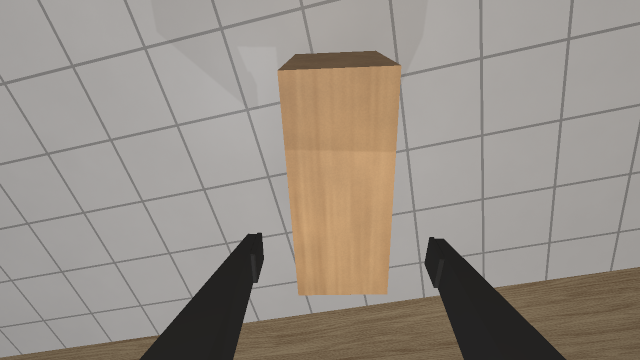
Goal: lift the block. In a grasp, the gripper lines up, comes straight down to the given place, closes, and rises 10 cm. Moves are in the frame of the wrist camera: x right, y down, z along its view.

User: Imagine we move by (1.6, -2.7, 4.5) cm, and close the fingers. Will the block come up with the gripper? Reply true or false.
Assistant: false

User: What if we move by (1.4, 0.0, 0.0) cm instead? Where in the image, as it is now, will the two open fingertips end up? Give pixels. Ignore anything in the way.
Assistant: (291, 246) and (455, 250)

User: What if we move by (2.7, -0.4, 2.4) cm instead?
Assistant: (319, 230) and (461, 234)

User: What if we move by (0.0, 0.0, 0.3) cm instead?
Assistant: (264, 244) and (424, 248)

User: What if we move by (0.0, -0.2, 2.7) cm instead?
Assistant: (271, 232) and (410, 236)

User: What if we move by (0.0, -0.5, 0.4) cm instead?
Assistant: (264, 234) and (423, 238)

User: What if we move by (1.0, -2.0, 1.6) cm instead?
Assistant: (286, 202) and (435, 206)

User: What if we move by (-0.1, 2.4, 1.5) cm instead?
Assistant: (266, 284) and (415, 288)

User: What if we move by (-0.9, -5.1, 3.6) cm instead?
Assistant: (258, 147) and (390, 150)
